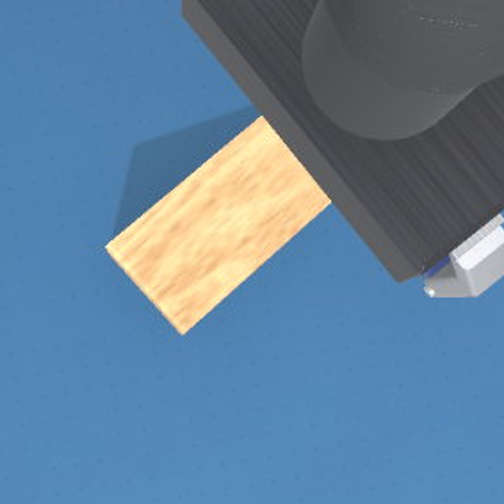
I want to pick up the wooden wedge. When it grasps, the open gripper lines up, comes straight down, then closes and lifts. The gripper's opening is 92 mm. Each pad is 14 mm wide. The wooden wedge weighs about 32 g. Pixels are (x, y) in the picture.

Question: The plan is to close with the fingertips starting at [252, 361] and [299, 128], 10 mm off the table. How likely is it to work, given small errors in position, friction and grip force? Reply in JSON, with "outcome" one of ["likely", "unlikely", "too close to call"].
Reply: {"outcome": "unlikely"}
